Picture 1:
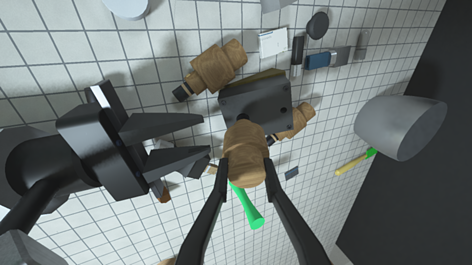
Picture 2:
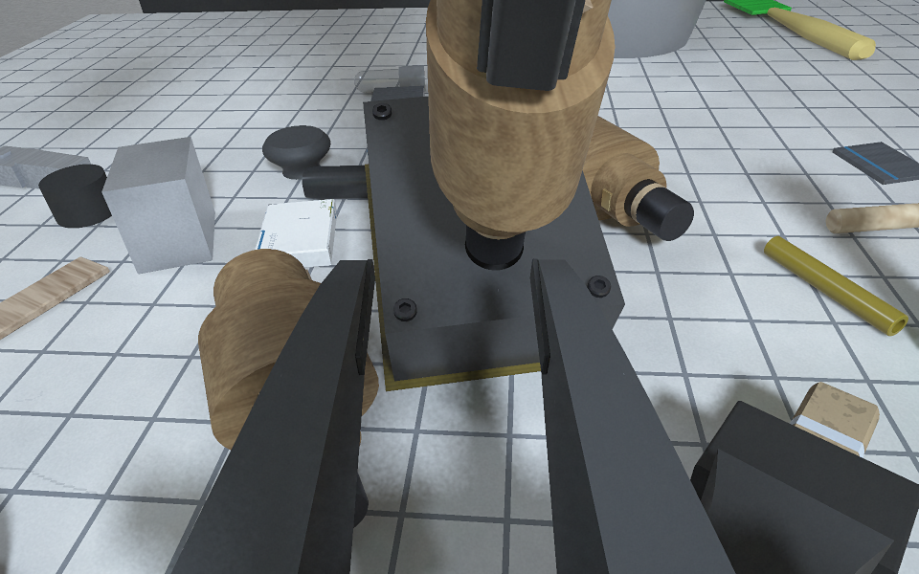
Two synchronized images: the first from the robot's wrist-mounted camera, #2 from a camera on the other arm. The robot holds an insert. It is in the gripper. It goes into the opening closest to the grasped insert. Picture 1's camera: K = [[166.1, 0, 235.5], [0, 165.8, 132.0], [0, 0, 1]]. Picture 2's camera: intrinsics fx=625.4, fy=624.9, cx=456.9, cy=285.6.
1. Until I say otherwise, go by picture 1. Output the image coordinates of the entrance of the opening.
[242, 119]

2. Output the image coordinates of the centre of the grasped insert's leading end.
[242, 119]

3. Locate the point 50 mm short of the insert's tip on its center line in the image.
[244, 146]

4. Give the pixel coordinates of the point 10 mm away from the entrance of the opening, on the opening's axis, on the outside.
[243, 123]

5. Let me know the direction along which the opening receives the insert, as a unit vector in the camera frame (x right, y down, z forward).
[0.00, -0.55, 0.83]

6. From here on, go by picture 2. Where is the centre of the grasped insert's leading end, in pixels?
[494, 241]

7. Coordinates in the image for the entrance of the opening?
[494, 245]

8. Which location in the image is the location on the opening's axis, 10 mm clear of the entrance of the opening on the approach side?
[496, 223]

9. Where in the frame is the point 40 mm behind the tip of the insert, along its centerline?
[507, 133]

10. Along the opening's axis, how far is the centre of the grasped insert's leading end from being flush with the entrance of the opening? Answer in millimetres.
1.6 mm

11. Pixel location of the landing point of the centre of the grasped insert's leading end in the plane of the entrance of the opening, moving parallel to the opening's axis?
[494, 245]

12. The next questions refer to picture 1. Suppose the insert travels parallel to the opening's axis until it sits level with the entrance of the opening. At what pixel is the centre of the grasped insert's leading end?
[242, 119]
